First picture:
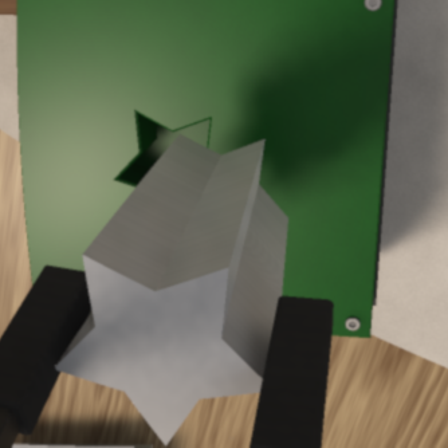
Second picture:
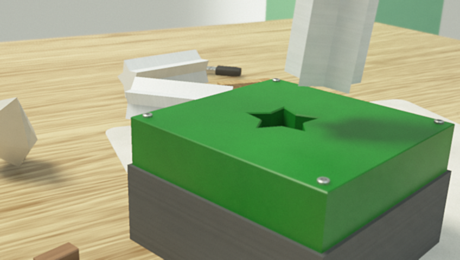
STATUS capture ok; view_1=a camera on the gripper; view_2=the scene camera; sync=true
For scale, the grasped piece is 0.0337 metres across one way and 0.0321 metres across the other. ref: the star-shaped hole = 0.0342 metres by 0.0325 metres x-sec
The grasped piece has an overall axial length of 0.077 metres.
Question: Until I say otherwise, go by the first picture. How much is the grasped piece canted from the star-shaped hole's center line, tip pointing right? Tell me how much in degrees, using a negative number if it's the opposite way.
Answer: -5
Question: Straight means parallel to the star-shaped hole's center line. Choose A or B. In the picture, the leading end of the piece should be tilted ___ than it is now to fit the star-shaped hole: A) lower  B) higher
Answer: B
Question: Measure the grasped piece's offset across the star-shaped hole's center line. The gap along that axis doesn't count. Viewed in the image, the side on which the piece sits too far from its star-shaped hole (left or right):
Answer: Right
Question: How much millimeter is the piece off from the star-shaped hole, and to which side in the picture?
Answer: 19 mm to the right
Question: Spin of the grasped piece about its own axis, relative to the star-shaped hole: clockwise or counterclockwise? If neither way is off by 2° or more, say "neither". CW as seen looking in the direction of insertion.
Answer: neither
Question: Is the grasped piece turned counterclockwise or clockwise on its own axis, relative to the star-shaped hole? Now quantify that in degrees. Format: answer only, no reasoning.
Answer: 0°
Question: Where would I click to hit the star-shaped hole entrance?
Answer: [172, 166]
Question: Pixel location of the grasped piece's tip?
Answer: [220, 193]
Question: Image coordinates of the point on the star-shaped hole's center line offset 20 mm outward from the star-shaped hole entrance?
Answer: [151, 190]
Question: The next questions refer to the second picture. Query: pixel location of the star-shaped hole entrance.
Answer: [282, 118]
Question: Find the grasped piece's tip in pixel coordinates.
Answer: [322, 80]
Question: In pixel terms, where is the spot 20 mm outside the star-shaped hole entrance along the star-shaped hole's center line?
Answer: [285, 76]
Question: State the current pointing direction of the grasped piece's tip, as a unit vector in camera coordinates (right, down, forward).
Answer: [-0.12, 0.92, 0.37]
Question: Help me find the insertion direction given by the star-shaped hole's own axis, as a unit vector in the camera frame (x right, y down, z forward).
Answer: [-0.03, 0.94, 0.34]
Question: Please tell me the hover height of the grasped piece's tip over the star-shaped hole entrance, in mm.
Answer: 22 mm
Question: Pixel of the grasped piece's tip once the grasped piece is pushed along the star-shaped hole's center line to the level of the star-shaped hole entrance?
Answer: [318, 128]
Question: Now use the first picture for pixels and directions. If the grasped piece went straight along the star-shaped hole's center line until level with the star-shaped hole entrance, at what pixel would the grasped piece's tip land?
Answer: [237, 166]
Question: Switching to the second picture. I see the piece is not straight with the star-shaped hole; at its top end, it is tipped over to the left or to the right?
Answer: It is tipped to the right.
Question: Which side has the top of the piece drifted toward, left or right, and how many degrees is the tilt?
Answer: Right, 6°
